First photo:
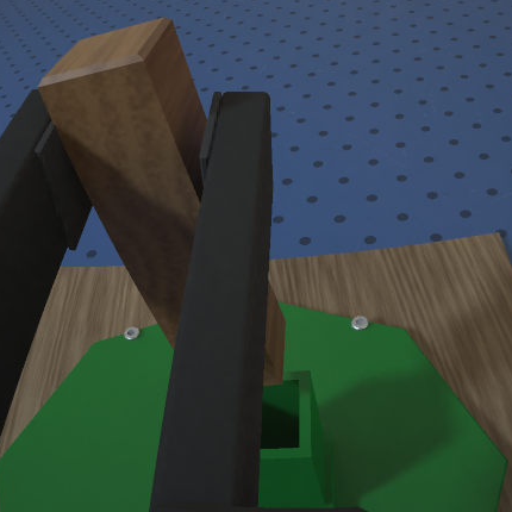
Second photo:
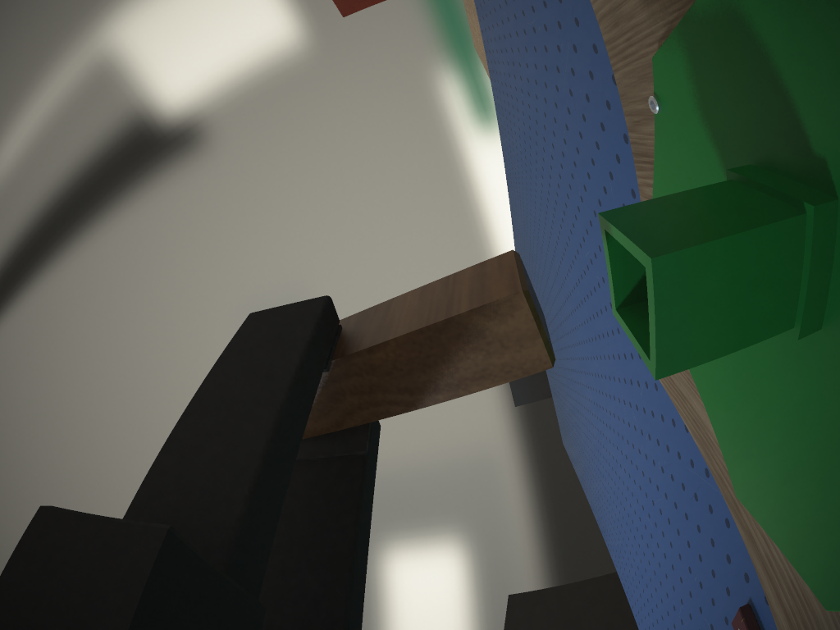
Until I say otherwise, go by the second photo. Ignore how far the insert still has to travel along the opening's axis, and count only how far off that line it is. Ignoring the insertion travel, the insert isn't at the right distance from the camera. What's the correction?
Bring it closer to the camera.

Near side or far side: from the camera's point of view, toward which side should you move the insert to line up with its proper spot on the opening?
Near side

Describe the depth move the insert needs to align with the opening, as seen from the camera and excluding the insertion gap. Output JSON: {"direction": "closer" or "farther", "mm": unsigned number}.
{"direction": "closer", "mm": 4}

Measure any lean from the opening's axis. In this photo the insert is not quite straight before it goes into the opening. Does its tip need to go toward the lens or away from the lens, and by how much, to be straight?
Away from the lens, 7°

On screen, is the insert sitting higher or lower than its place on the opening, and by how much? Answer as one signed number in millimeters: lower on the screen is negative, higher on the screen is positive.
+3 mm

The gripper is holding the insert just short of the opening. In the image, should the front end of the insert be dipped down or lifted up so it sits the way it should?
down
